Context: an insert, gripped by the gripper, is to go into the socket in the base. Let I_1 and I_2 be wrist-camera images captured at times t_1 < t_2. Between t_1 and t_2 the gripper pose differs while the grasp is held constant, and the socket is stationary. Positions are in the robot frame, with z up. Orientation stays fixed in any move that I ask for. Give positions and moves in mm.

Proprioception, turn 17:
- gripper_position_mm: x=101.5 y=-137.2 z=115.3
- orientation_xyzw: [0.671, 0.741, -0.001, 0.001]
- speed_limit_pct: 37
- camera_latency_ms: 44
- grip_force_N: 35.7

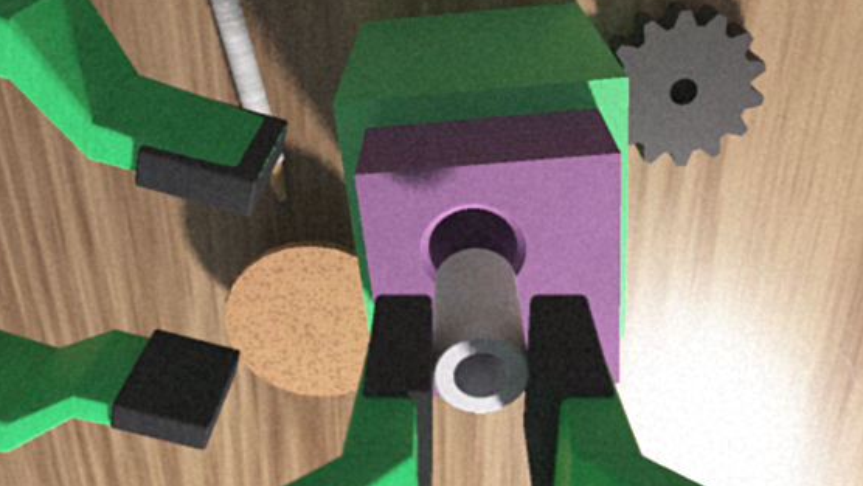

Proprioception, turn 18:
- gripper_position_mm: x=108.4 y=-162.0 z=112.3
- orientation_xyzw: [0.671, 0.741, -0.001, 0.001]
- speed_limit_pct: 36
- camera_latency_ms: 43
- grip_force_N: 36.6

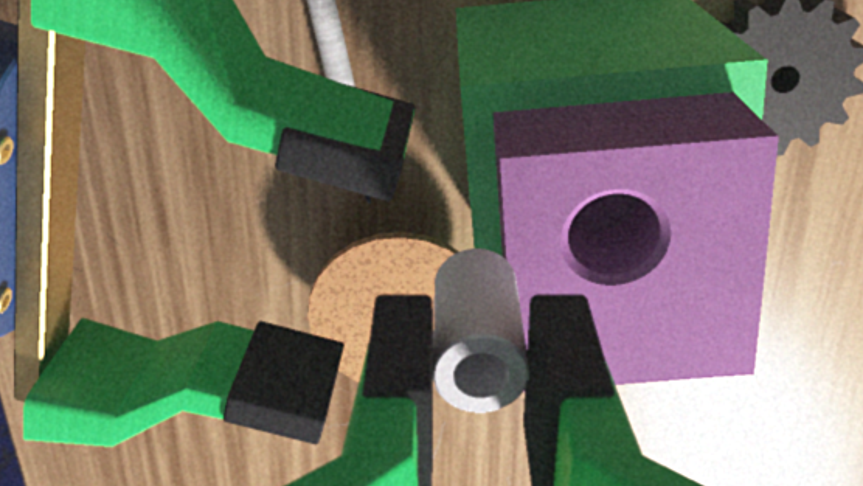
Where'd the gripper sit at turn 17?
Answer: x=101.5 y=-137.2 z=115.3

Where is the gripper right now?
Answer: x=108.4 y=-162.0 z=112.3

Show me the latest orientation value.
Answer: [0.671, 0.741, -0.001, 0.001]

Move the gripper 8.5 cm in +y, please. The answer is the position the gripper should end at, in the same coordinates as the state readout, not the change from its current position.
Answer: x=108.4 y=-77.0 z=112.3
